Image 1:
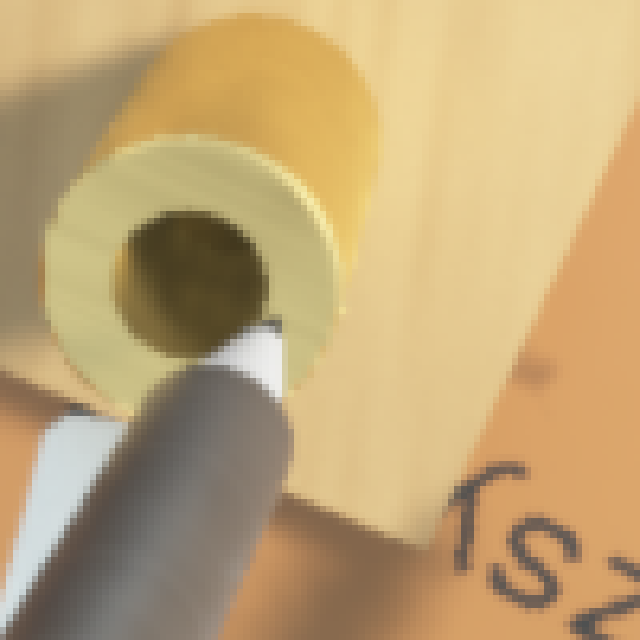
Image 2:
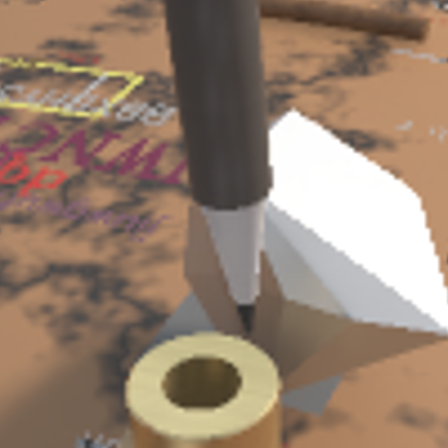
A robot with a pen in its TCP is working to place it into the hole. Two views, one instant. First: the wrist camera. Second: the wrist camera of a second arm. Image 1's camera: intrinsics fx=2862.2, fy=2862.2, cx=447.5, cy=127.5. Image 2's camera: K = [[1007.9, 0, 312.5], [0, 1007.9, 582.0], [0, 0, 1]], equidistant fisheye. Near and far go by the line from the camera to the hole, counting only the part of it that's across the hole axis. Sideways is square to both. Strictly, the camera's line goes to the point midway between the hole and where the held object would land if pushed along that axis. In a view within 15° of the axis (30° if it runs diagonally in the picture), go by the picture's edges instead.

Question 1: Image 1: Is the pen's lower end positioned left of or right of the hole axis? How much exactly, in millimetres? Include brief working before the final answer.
Leading end at (274, 322), hole at (189, 285)
Gap along the axis ≈ 8.5 mm
Pushed straight in, it lands at (286, 284)
Its miss has a component of 90.1 px right
Scale that way ≈ 14.51 px/mm
Offset = 90.1 / 14.51 = 6.2 mm
=> right, 6.2 mm
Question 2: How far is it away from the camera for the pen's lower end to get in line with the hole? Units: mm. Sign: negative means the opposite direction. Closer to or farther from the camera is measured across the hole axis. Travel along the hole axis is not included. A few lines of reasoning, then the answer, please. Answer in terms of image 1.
Image 1: leading end at (274, 322), hole at (189, 285)
Image 2: leading end at (248, 330), hole at (201, 382)
Let g be the gap along the axis, d the offset away from image 1's camera, and s the offset to the right in image 1
s ≈ 6.2 mm
In image 1 it looks 0.0 mm out along the axis: 0.32 g + 0.95 d - 0.05 s = 0.0
In image 2 it looks 6.2 mm out along the axis: 0.73 g - 0.63 d - 0.26 s = 6.2
Solving: g = 8.5 mm, d = -2.5 mm
=> 2.5
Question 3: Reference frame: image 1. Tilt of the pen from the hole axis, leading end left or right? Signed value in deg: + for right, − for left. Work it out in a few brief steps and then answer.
Leading end at (274, 322)
30 mm back along its center line: (188, 488)
If it were straight, that would be at (220, 487)
The difference has a component of 28.6 px left
At about 17.9 px/mm, that's 28.6 / 17.9 = 1.6 mm
Its tail end leans asin(1.6 / 30) = 3° that way, so its leading end points right
=> 3
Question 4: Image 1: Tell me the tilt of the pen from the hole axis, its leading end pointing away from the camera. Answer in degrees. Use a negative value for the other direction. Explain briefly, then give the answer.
If it were straight, the pen would be seen about 19° from end-on
It's seen about 20° from end-on
Its tail end leans 20 - 19 = 1° away from the camera, so its leading end points towards the camera
=> -1
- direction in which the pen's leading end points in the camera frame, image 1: [0.10, -0.24, 0.96]
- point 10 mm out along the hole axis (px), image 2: (196, 326)
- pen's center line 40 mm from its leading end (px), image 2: (216, 53)
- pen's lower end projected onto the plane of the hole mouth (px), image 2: (250, 377)
